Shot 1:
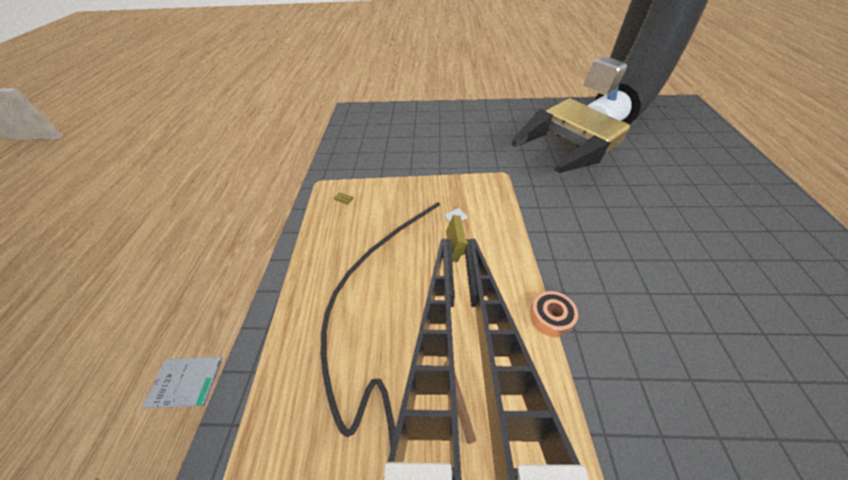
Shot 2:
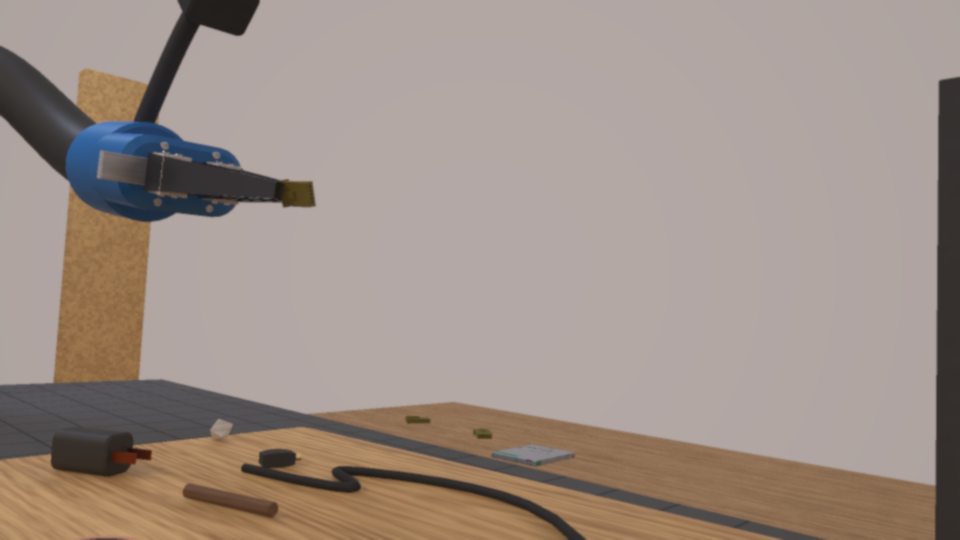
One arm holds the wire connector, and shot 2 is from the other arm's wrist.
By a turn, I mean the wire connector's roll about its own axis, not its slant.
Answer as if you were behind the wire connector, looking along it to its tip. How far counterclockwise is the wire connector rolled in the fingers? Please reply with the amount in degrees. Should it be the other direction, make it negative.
-17

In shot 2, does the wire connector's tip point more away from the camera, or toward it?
toward
